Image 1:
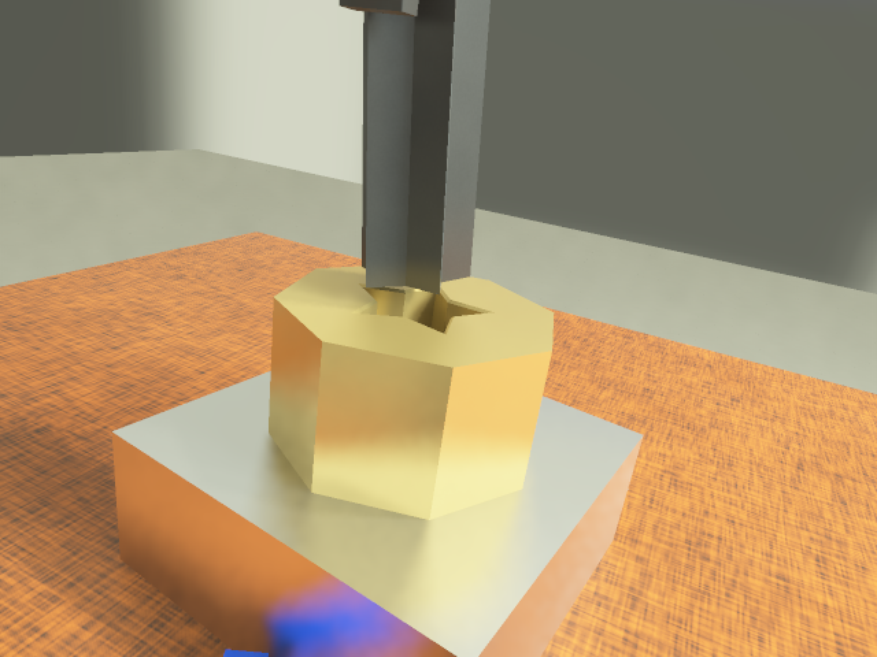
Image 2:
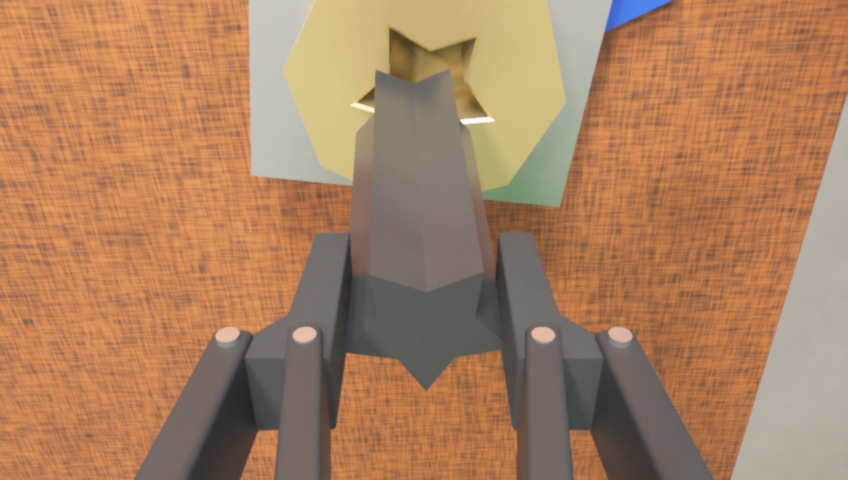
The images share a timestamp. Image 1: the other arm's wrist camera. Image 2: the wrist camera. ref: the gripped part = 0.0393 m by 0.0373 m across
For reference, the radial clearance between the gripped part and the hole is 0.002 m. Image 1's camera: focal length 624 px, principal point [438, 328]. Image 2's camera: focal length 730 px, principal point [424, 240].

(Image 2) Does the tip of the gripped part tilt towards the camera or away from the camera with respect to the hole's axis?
Towards
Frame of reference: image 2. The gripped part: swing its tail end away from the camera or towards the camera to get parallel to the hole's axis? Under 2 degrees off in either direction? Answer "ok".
Towards
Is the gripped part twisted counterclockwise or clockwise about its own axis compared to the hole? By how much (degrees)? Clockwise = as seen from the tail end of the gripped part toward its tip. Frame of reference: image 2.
Counterclockwise, 7 degrees
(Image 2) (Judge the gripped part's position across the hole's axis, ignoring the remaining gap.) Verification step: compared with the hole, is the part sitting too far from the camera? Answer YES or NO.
YES
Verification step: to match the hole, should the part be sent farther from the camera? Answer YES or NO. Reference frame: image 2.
NO
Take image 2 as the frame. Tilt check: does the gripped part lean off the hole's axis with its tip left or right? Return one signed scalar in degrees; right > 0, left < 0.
-2
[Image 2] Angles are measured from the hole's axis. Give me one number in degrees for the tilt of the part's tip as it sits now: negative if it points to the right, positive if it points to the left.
+2°
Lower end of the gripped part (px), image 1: [412, 276]
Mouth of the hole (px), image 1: [417, 304]
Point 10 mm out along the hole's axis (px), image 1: [421, 276]
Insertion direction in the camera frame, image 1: [-0.13, 0.92, 0.36]
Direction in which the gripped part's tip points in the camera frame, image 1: [-0.05, 0.93, 0.37]
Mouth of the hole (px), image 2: [425, 90]
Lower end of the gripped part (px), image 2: [413, 114]
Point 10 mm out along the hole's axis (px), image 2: [425, 102]
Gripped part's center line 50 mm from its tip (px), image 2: [418, 197]
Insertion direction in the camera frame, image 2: [0.00, -0.55, 0.84]
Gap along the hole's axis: 7.5 mm
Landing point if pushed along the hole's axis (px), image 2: [413, 106]
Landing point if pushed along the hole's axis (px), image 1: [409, 297]
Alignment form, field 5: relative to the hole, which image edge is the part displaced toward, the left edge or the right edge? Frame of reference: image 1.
Left edge
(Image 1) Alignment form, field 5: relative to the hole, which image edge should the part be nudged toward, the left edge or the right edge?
Right edge
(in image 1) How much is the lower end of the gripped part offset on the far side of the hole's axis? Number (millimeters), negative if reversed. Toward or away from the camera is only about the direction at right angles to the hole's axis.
+6.3
